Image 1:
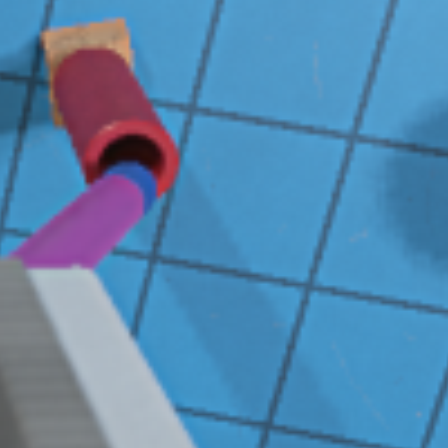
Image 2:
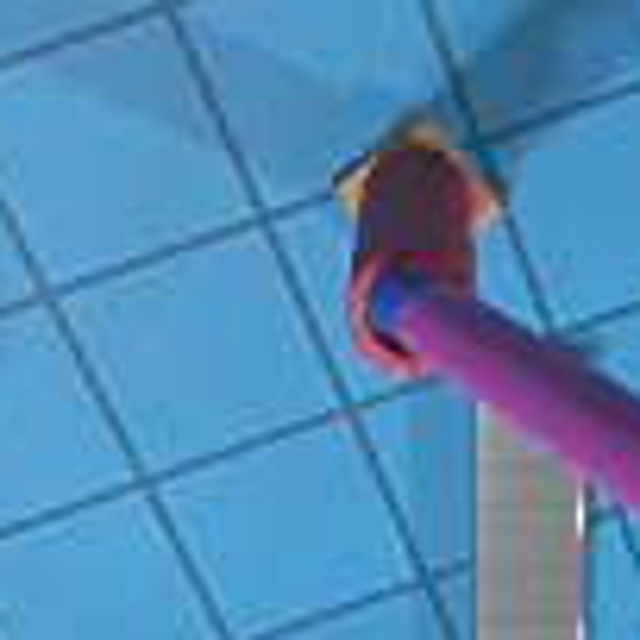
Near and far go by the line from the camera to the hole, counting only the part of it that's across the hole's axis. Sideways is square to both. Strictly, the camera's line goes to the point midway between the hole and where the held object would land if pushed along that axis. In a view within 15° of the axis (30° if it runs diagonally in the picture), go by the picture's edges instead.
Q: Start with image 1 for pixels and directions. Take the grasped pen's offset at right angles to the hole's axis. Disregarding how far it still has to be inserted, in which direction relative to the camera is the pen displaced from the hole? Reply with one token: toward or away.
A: away
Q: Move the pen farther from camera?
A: No
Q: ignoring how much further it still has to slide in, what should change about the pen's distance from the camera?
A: make it closer
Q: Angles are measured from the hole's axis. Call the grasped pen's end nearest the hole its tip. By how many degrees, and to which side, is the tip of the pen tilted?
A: 15° to the right
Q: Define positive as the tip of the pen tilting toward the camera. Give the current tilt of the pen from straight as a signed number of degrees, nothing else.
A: -16
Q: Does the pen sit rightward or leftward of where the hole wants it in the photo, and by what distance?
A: Leftward, 1.7 mm
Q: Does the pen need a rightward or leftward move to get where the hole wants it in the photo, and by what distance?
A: Rightward, 1.7 mm
